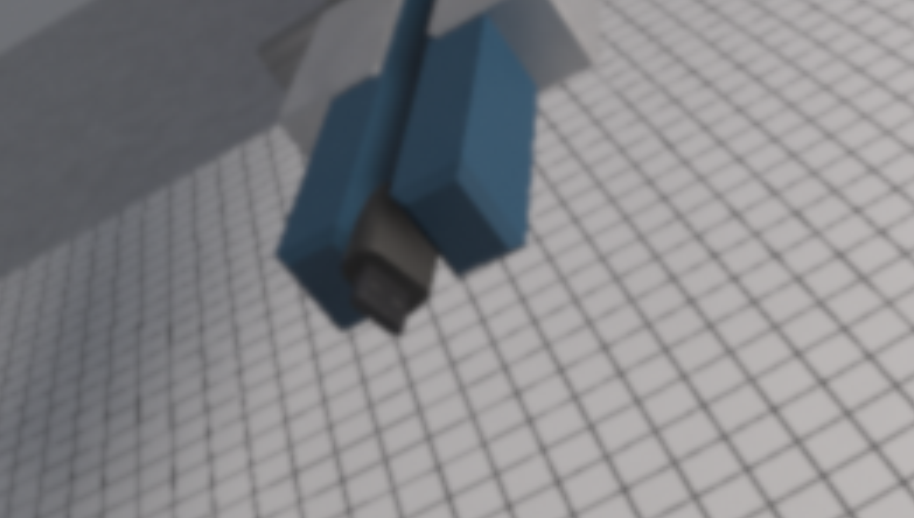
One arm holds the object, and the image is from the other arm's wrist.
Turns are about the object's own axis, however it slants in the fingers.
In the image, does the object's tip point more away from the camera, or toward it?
toward
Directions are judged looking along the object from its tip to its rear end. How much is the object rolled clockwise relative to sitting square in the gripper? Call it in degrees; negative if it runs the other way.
-15
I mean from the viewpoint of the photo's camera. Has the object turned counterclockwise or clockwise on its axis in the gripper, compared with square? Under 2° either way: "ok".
counterclockwise
